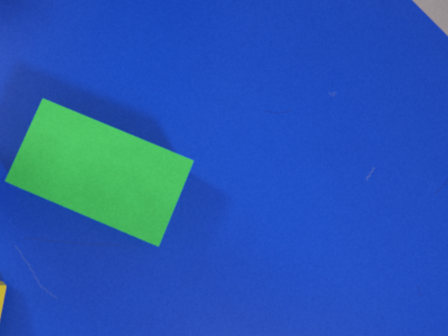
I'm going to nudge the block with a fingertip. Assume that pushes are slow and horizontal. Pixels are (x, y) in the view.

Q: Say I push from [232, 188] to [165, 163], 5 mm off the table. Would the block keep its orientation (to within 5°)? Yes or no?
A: No
